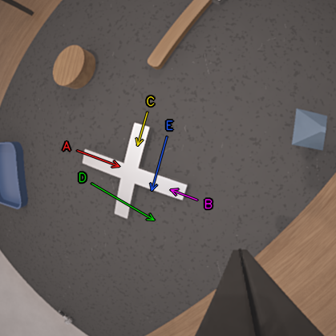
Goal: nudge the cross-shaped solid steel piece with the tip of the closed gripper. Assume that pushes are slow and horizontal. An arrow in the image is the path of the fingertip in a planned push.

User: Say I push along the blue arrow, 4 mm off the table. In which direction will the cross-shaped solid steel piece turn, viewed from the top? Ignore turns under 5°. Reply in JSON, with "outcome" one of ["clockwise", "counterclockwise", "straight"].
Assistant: {"outcome": "clockwise"}
